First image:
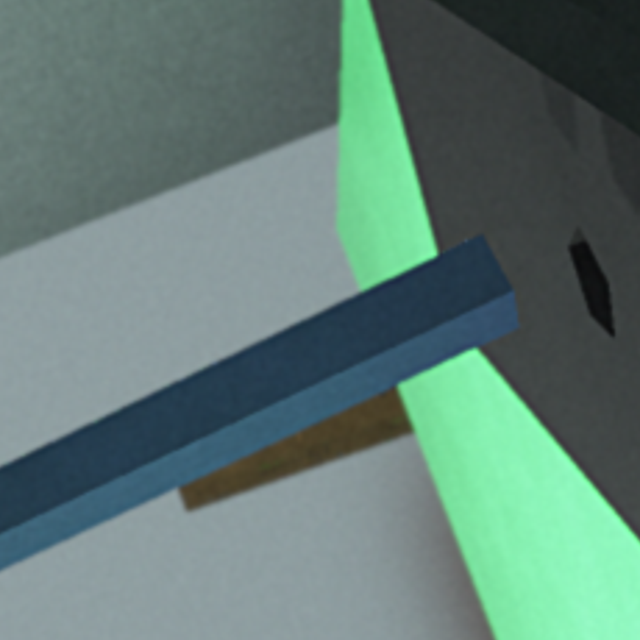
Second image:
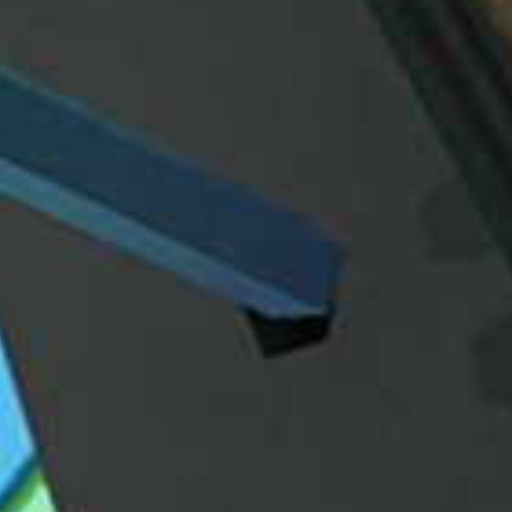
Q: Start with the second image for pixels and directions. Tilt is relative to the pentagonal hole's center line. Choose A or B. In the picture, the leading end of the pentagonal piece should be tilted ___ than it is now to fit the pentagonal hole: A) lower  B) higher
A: A
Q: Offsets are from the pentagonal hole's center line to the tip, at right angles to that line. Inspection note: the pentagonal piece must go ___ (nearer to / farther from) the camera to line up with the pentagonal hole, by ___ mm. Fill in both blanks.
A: Farther from, 5.5 mm
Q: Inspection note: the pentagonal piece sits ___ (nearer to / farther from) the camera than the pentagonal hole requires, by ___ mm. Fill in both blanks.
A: Nearer to, 5.5 mm
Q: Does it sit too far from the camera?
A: No.
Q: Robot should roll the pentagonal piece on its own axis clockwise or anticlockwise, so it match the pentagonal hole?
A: anticlockwise
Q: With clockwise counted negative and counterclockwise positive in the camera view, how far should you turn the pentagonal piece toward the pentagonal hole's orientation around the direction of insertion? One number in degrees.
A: +14°
